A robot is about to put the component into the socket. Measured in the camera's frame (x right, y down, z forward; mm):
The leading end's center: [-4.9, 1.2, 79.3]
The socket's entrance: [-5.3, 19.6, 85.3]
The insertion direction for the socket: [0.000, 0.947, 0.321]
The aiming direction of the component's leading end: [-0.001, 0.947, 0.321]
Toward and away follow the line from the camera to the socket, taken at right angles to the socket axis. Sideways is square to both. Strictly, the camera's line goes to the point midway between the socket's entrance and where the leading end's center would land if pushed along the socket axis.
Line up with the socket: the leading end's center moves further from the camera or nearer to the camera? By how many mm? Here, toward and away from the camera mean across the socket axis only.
Nearer, 0.2 mm
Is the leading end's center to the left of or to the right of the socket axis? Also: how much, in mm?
Right, 0.4 mm
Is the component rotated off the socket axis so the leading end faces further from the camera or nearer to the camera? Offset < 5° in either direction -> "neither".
neither
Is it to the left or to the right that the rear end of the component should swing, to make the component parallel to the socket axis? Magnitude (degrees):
0°
